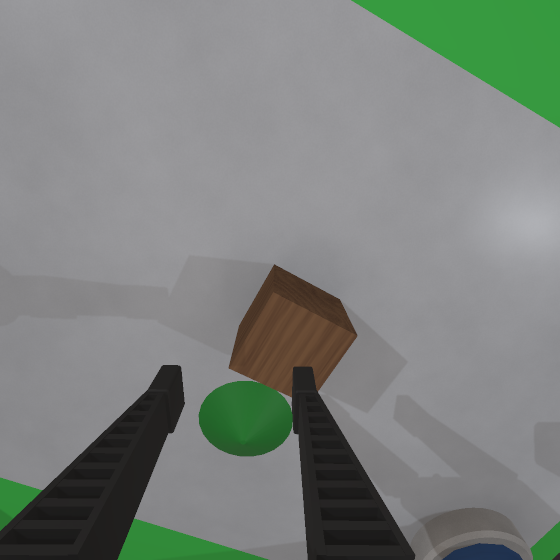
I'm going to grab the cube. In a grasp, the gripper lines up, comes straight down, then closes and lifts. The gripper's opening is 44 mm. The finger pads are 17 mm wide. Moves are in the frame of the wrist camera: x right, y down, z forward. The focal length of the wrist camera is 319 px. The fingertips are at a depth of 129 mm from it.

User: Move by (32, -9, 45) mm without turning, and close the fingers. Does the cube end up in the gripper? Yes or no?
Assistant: No

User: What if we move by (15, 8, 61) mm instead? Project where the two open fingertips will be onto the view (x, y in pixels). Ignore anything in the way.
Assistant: (240, 364) and (314, 365)
